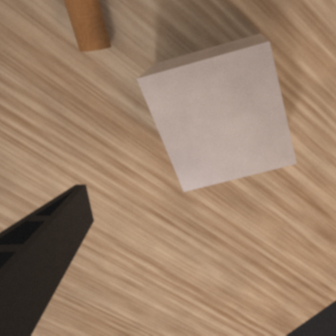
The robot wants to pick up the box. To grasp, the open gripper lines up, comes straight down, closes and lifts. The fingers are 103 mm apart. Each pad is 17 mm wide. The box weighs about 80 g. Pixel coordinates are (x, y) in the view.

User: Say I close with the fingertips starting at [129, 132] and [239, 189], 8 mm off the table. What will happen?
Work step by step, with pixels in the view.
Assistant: Way in: clear.
The fingers overlap it by 39 mm from their tips.
They meet a corner or a slope.
That's too steep for friction to hold.
Answer: It slips out as the fingers close.
